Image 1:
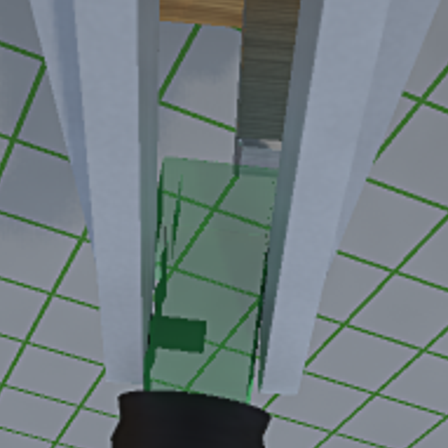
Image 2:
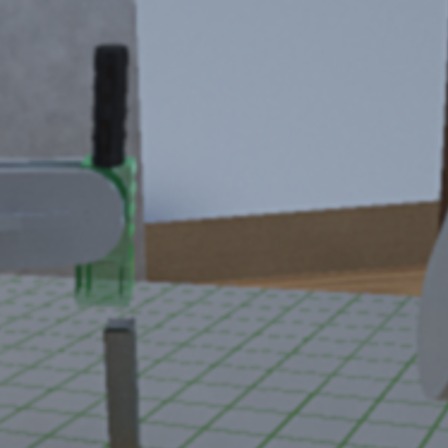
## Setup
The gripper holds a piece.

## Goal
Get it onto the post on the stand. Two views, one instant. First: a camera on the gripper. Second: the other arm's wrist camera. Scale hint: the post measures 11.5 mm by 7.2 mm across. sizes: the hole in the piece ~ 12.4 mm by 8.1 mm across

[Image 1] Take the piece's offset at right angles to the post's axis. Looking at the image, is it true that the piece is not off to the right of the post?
Yes
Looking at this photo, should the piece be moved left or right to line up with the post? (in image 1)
It should be moved right.
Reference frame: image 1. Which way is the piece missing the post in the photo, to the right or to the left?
It's missing it to the left.
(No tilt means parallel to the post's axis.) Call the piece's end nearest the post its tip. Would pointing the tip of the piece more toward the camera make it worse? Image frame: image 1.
Yes
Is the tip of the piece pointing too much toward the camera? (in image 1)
Yes
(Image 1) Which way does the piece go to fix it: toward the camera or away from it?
Away from the camera, 3.1 mm.
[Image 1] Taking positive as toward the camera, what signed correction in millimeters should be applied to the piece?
-3.1 mm
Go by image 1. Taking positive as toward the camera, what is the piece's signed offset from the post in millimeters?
+3.1 mm
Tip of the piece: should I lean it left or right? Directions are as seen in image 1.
Left.
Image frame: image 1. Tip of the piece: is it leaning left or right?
Right.
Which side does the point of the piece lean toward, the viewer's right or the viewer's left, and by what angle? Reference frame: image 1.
The viewer's right, 4°
